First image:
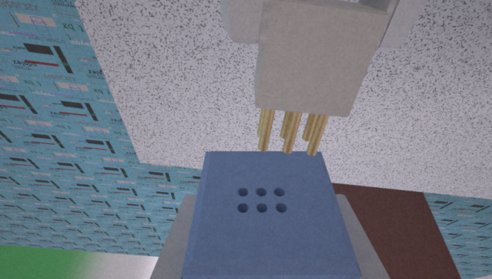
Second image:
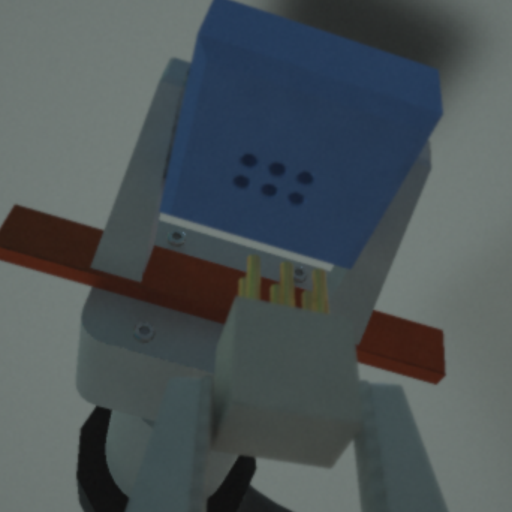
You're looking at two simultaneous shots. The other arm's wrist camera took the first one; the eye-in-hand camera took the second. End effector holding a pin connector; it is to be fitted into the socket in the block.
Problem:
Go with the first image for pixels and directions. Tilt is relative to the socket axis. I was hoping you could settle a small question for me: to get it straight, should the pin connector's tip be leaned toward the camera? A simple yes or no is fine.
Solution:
No
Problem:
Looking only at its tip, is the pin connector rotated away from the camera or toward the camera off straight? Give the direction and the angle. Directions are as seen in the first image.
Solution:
Toward the camera, 6°
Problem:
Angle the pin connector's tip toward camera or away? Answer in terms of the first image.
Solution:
away
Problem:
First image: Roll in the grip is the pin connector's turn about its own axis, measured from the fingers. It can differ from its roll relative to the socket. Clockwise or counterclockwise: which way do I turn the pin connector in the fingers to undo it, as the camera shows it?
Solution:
counterclockwise
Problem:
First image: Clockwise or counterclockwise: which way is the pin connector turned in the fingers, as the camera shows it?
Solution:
clockwise
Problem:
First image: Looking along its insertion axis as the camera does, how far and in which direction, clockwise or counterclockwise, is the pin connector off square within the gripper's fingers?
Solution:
It's 14° clockwise off square in the fingers.
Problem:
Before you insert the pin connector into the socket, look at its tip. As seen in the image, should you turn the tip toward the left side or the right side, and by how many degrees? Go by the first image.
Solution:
The right side, 6 degrees
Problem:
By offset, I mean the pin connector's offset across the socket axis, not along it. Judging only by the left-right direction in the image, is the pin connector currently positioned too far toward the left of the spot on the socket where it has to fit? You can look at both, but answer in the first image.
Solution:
No
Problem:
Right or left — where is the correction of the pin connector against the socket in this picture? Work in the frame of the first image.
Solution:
Left
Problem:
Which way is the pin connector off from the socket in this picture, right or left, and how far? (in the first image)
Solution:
Right, 4 mm
